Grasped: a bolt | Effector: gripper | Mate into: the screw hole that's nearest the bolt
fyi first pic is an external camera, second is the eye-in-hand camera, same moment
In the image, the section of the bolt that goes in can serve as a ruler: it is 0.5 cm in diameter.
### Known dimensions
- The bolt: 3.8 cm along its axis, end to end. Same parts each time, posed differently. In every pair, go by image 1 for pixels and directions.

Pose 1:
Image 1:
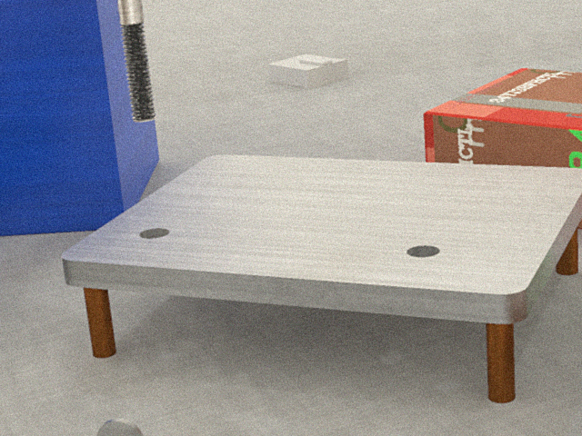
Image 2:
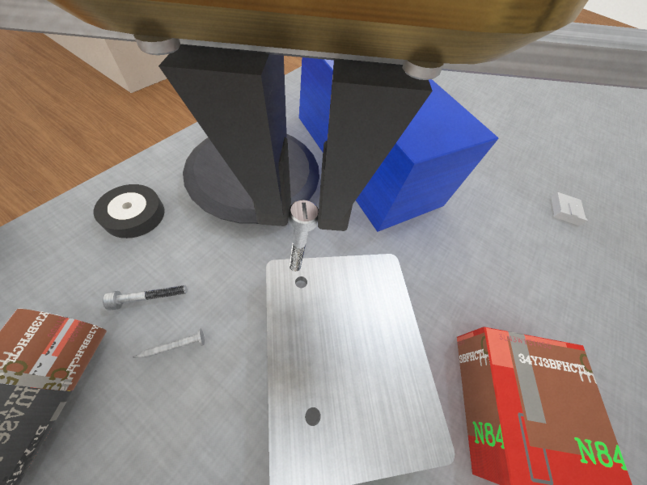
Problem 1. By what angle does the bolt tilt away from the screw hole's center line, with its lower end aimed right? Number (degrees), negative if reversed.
0
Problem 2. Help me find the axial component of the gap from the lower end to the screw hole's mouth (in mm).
26 mm

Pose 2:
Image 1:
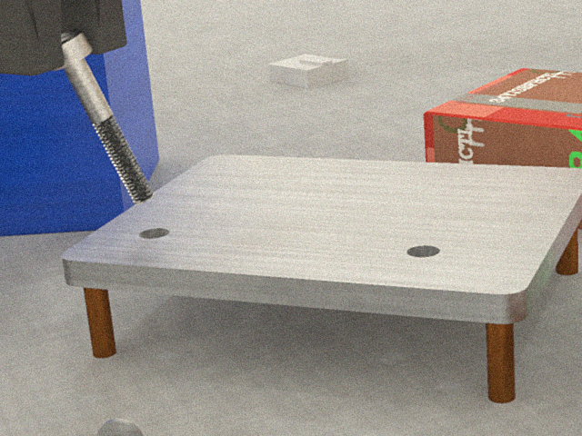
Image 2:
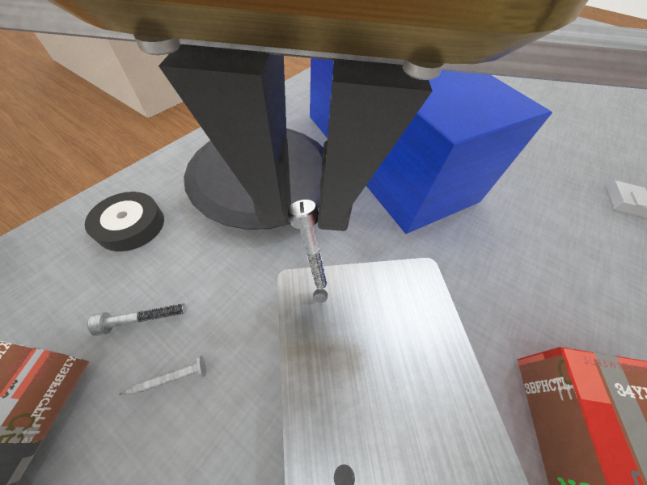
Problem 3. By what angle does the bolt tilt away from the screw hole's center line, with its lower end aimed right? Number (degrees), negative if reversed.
+19
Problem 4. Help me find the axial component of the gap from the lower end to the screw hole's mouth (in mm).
7 mm

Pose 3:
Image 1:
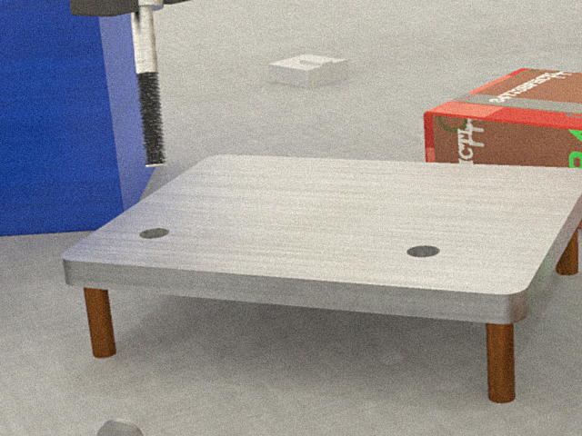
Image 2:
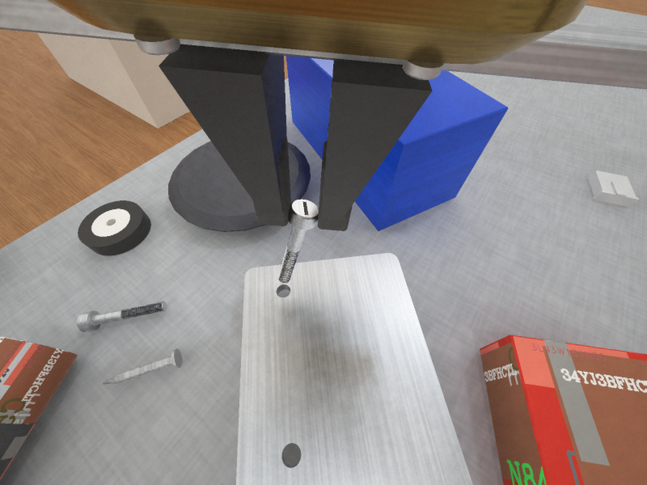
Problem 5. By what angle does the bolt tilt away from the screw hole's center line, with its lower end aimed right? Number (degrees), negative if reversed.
-1
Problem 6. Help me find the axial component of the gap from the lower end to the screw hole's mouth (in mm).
14 mm

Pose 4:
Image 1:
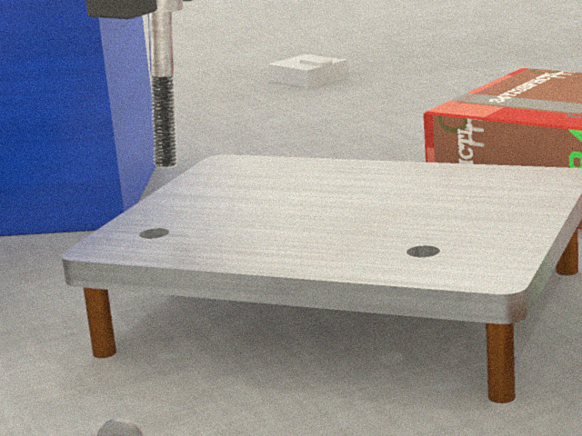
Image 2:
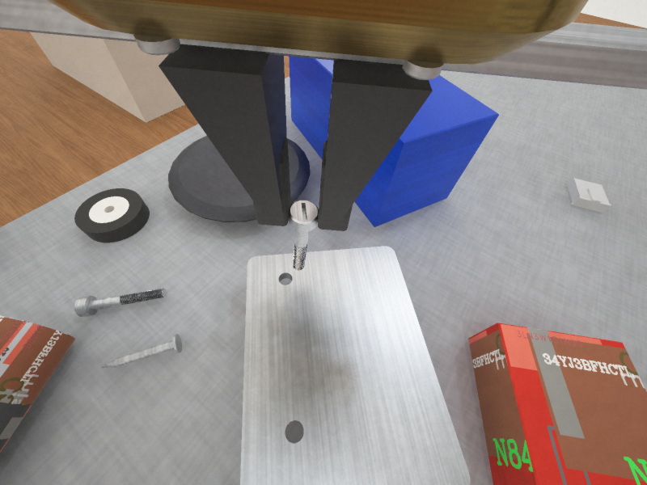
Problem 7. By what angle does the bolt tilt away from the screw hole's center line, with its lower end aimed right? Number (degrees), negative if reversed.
-4
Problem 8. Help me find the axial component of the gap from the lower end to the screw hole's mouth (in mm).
13 mm

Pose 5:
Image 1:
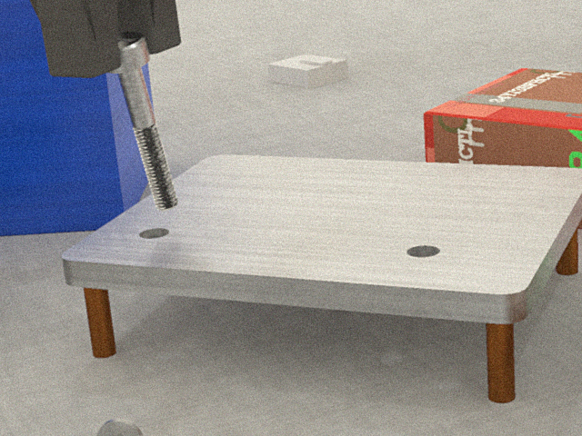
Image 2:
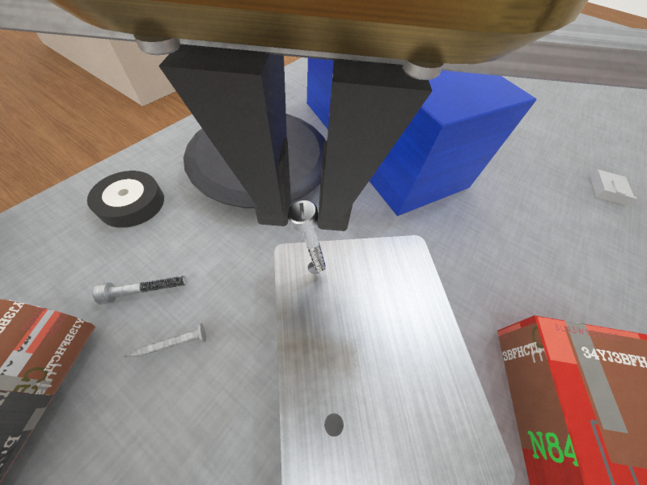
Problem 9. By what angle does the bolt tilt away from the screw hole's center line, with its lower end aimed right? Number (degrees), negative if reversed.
+8
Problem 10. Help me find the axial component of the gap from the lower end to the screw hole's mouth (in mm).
6 mm
